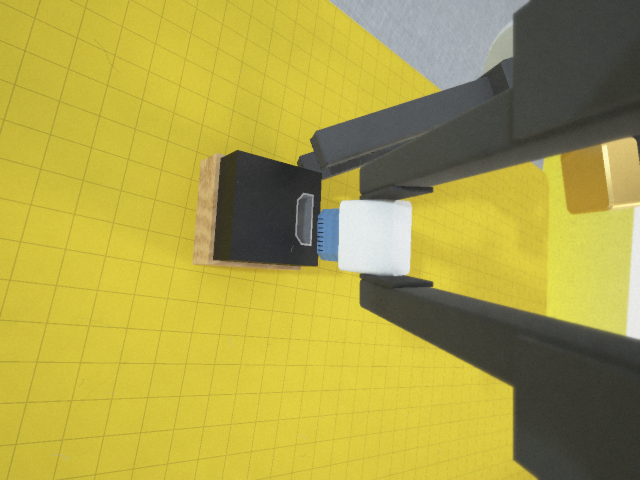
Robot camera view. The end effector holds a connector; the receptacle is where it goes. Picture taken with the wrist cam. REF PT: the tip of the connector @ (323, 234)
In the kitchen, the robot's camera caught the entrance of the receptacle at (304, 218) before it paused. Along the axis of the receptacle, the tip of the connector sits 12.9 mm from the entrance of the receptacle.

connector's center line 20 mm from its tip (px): (357, 236)
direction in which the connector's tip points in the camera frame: [-0.69, -0.04, 0.73]
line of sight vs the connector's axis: 44 degrees
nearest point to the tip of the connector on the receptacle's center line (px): (322, 216)
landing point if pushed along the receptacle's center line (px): (305, 236)

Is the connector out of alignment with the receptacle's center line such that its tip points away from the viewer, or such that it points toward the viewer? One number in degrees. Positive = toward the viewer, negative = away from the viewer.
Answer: +3

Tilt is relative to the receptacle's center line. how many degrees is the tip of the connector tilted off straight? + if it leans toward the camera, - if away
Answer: +3°

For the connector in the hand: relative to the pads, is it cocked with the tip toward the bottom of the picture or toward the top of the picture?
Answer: up

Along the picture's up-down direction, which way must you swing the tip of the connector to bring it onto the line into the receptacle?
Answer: Downward

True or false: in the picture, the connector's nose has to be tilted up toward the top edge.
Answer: False

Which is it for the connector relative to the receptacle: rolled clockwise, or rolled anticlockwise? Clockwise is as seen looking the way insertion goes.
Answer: anticlockwise

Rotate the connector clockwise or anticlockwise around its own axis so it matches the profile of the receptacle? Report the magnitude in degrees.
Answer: 6 degrees clockwise
